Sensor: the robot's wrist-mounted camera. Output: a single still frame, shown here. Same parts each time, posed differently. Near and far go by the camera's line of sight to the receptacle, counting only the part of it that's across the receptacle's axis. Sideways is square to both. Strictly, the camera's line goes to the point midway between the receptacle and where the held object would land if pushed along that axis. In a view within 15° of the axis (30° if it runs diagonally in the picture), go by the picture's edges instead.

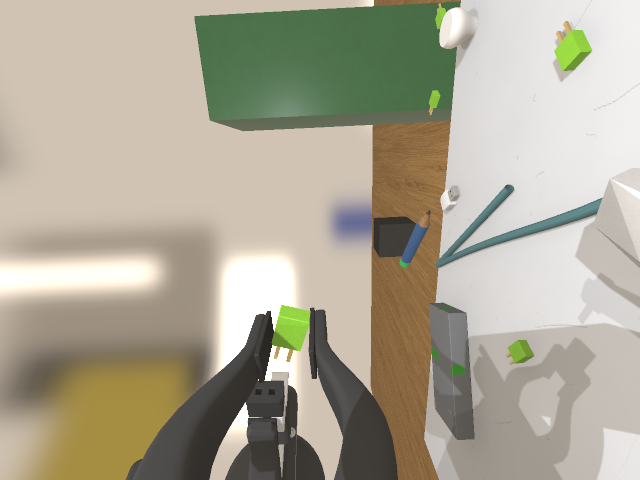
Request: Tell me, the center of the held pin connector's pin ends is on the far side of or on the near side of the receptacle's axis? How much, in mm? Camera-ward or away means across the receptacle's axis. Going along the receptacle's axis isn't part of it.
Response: far side, 8 mm

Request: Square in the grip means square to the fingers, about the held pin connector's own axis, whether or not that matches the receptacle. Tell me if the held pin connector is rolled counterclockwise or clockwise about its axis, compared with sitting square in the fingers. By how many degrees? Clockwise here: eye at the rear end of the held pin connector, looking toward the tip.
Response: clockwise, 4°

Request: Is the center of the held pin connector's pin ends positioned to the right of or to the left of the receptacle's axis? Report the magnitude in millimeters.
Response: right, 7 mm

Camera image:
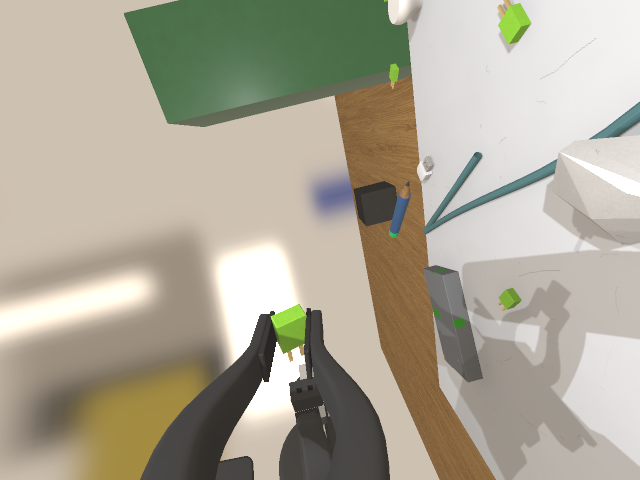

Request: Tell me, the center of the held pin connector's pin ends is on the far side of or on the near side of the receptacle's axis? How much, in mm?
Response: far side, 2 mm

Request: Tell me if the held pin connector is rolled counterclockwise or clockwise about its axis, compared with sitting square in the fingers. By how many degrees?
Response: counterclockwise, 26°

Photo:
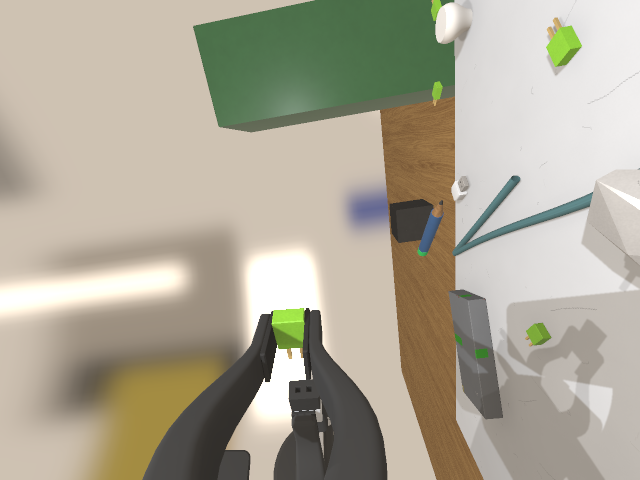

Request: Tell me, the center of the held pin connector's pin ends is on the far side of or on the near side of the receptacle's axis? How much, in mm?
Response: 0 mm

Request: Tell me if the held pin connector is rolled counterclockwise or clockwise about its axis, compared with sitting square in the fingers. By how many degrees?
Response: 0°

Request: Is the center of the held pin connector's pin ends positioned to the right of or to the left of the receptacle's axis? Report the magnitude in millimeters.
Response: 0 mm

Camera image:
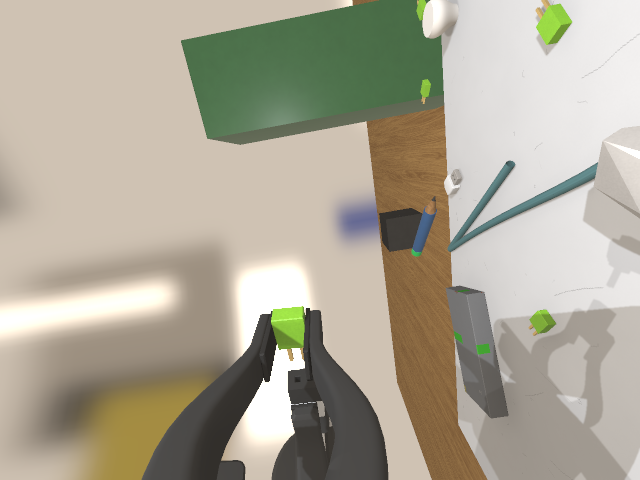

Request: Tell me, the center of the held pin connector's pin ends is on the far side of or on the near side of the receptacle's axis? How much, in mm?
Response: far side, 2 mm

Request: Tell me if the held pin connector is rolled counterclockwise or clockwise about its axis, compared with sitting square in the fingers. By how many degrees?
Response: 0°

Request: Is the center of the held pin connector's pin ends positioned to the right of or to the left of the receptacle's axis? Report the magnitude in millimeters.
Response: left, 1 mm

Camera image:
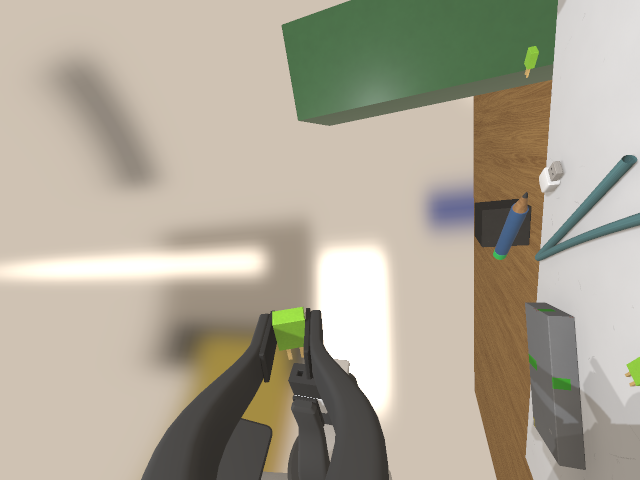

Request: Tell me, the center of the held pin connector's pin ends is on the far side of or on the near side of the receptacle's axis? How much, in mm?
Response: far side, 1 mm

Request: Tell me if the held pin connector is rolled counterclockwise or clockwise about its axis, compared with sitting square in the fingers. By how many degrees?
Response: counterclockwise, 7°

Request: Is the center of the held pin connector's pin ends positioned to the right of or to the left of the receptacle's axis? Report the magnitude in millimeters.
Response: left, 1 mm

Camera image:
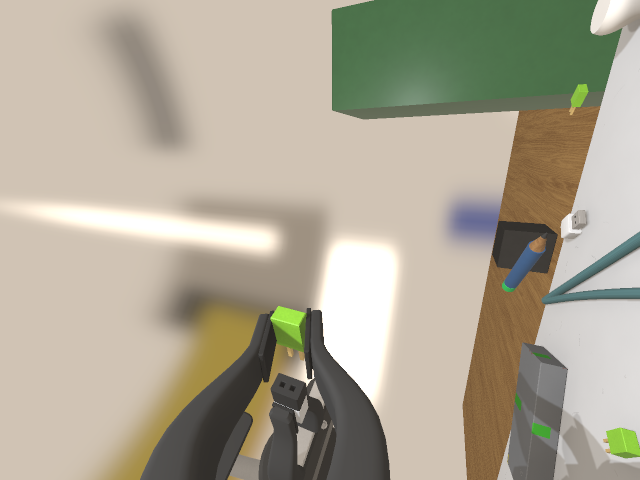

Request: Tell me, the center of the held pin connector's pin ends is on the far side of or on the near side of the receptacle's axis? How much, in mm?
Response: near side, 2 mm

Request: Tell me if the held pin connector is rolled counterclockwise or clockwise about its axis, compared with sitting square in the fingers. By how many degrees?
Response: clockwise, 23°

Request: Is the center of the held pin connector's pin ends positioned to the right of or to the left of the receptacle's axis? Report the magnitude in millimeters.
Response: right, 6 mm
